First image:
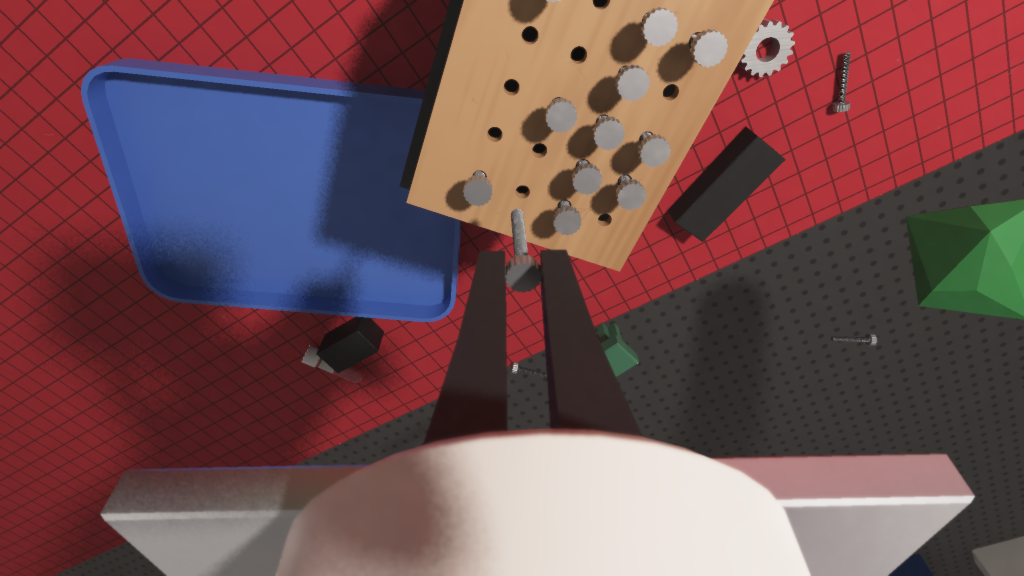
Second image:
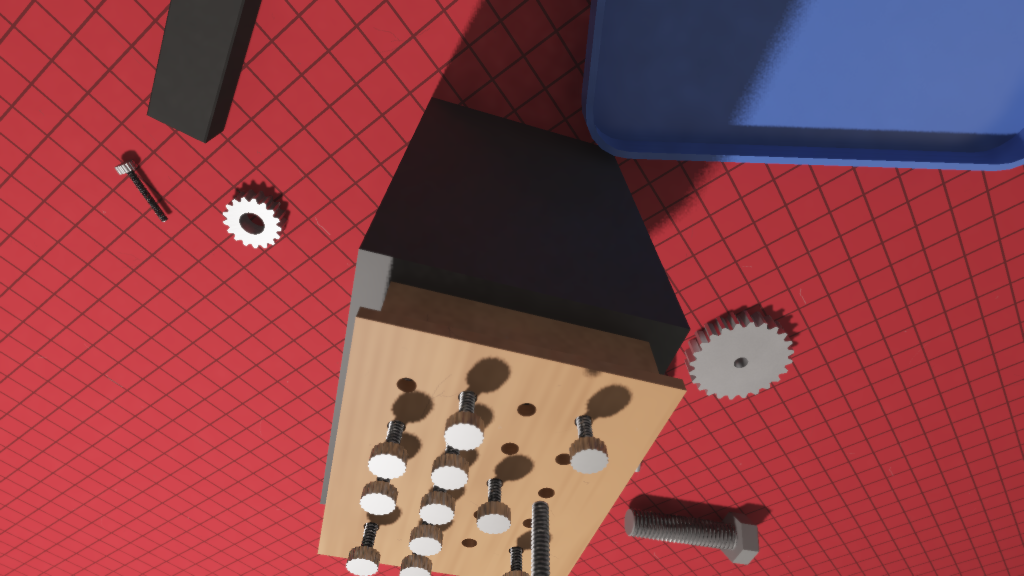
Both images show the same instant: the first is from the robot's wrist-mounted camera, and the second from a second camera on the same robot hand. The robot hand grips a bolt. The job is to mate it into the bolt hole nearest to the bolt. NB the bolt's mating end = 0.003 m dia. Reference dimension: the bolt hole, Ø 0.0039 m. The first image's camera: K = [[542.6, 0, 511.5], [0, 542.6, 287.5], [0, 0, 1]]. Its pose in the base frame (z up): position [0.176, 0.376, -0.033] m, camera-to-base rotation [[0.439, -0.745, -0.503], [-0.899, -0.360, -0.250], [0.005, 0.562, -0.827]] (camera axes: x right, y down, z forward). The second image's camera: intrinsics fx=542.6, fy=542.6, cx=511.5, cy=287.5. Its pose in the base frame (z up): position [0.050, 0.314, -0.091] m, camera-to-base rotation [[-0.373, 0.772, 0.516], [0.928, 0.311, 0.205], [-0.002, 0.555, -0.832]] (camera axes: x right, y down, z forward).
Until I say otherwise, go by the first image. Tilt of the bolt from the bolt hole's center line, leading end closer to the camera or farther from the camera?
closer
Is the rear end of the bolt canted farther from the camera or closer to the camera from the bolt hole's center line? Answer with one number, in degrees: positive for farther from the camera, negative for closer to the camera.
2
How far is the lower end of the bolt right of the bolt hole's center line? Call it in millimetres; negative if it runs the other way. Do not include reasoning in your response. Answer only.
-1.6
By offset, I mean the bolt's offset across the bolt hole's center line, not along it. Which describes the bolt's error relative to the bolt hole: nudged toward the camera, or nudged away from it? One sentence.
It's nudged toward the camera.
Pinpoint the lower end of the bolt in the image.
[516, 213]
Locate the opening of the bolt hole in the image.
[522, 192]
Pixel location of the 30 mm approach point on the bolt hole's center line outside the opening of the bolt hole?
[525, 248]
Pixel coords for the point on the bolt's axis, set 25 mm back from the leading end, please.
[523, 275]
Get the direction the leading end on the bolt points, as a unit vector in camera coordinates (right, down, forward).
[-0.04, -0.60, 0.80]
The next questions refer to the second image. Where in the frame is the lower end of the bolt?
[540, 505]
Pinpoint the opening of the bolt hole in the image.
[526, 409]
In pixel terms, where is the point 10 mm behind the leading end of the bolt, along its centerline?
[540, 560]
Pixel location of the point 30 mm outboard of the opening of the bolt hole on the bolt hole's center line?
[530, 554]
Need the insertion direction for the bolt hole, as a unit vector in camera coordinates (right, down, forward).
[0.00, -0.55, 0.83]
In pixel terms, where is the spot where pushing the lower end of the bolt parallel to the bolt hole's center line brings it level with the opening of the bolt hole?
[536, 420]
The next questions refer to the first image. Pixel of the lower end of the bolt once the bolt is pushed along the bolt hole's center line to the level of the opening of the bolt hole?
[516, 180]
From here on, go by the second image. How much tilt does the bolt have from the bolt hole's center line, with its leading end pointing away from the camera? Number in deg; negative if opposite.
2
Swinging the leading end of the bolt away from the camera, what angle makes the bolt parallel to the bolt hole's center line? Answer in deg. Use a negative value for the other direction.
-2
